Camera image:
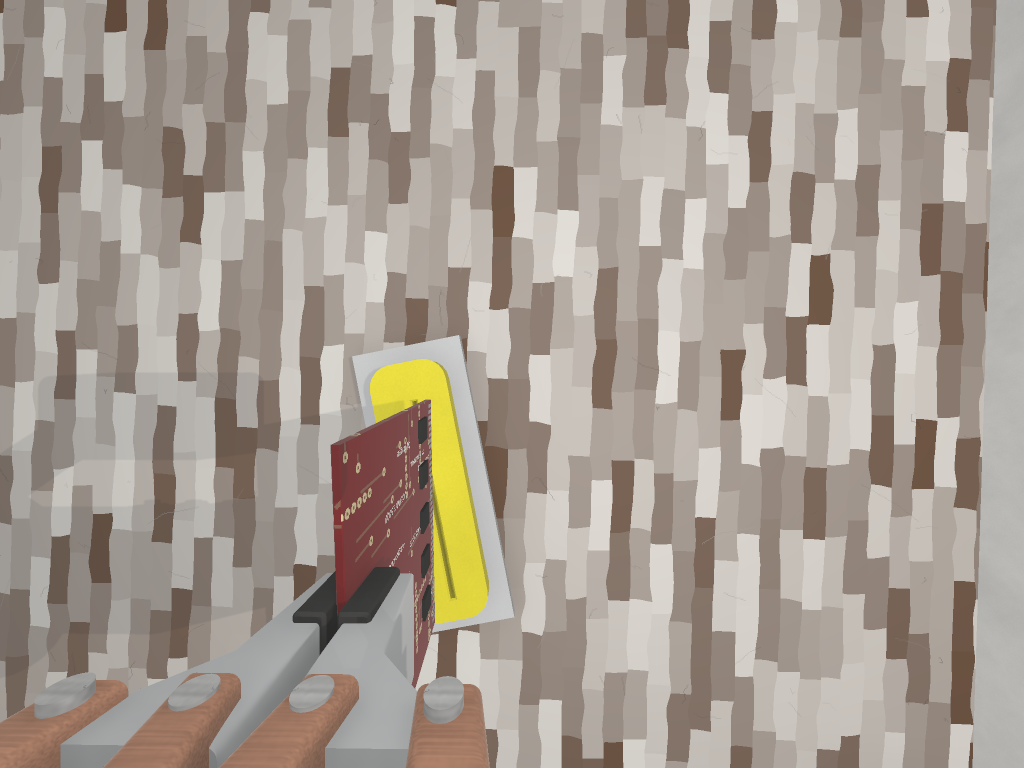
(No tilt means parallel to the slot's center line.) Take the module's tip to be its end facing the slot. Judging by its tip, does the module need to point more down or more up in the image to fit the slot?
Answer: down
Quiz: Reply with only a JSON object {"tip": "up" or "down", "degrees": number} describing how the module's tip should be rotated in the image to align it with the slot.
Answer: {"tip": "down", "degrees": 4.0}
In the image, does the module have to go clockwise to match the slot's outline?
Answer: No.
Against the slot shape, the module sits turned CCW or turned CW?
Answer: CW
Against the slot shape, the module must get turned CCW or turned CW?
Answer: CCW
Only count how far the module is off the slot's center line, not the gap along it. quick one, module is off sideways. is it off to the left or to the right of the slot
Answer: to the right
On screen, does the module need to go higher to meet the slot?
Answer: No
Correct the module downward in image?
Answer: Yes
